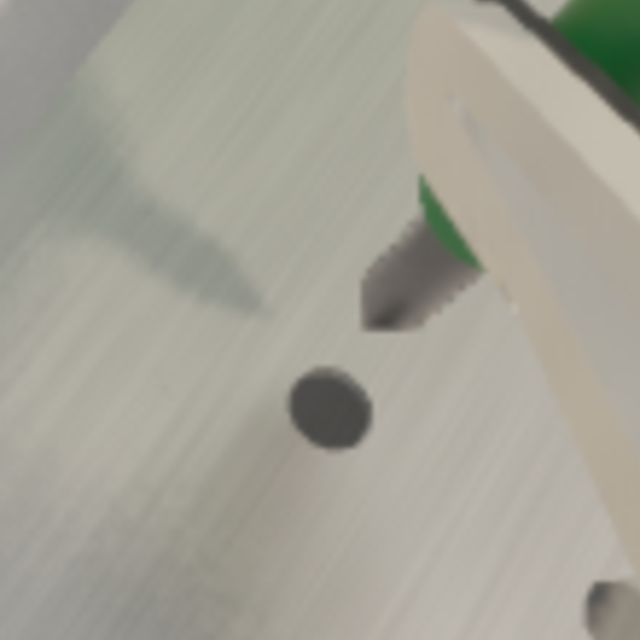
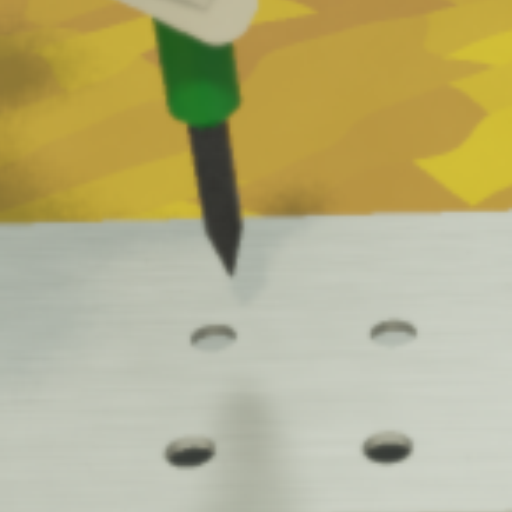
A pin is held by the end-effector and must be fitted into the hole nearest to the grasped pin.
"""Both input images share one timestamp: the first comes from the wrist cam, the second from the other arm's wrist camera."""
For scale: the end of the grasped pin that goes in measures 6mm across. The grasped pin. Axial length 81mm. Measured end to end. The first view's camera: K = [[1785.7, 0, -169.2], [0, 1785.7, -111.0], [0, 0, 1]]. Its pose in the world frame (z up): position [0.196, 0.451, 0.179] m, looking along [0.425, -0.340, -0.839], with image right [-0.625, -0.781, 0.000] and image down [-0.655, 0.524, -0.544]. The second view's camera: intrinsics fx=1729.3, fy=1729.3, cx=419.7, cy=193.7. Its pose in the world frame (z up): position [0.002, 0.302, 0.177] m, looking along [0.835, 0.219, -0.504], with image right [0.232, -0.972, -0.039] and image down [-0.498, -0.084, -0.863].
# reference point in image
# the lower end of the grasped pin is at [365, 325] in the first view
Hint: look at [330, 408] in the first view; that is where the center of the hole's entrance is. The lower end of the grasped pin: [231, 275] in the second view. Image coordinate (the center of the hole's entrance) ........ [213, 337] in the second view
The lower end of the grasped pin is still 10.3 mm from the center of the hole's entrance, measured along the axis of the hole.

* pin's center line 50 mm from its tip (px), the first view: [618, 85]
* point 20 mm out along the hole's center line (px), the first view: [391, 330]
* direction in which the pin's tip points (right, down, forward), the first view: [-0.03, 0.49, 0.87]
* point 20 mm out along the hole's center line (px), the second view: [200, 226]
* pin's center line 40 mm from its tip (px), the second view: [195, 43]
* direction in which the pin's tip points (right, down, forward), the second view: [0.06, 0.83, 0.56]
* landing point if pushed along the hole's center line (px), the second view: [237, 331]
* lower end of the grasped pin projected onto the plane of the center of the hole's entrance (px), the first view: [335, 365]

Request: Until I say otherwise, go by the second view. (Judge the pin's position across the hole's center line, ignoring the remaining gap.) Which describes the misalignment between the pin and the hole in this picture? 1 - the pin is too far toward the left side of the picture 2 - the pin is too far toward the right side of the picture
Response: 2

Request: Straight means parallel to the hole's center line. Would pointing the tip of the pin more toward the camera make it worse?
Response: No

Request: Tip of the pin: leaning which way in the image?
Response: Right

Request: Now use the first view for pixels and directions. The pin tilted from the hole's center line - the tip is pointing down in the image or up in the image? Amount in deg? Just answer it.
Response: up, 3 degrees

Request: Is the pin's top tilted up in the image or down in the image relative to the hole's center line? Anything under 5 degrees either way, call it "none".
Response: none

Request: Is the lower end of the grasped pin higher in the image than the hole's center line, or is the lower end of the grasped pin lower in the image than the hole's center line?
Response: higher

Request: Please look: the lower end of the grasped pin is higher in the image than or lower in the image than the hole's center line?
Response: higher

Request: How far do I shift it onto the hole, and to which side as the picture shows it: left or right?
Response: 1 mm to the left

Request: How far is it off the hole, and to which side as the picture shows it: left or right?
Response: 1 mm to the right
